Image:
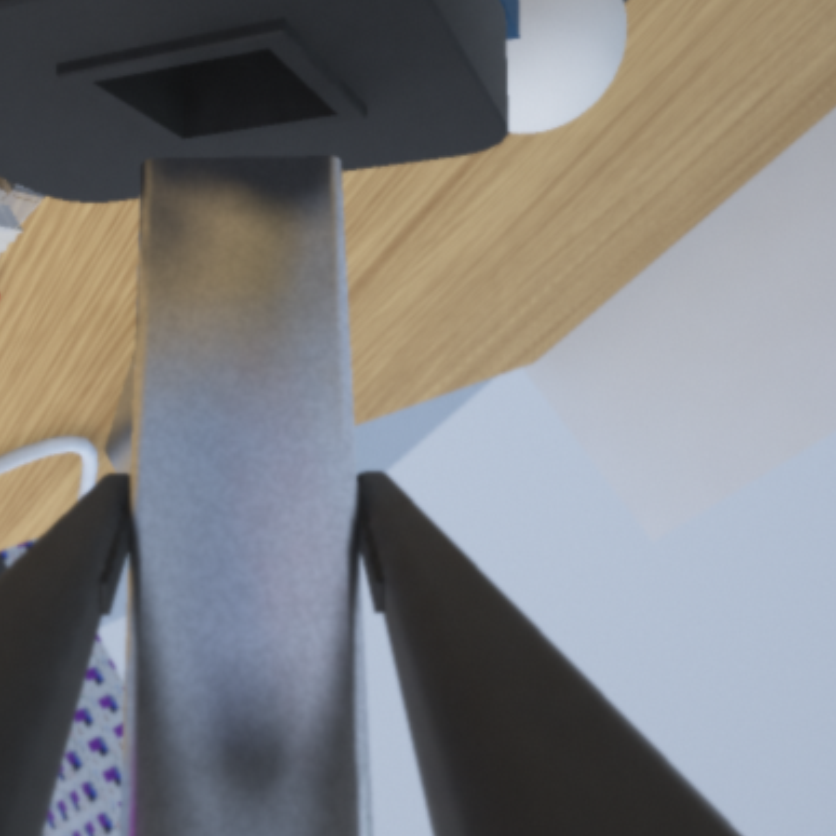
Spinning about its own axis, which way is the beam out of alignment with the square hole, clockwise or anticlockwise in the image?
It's out clockwise.
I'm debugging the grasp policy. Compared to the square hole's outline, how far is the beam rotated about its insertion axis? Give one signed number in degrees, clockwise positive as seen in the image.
24°
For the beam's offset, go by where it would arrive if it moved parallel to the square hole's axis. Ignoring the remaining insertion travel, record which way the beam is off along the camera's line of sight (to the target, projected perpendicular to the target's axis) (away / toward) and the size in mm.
Toward, 2 mm
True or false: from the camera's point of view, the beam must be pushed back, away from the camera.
True
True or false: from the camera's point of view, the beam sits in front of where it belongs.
True
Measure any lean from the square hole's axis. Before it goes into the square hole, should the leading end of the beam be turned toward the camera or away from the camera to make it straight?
toward
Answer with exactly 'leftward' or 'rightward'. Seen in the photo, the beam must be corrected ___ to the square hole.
leftward
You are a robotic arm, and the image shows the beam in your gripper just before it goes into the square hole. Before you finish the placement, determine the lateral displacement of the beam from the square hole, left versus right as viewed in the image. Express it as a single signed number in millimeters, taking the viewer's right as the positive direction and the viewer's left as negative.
+4 mm
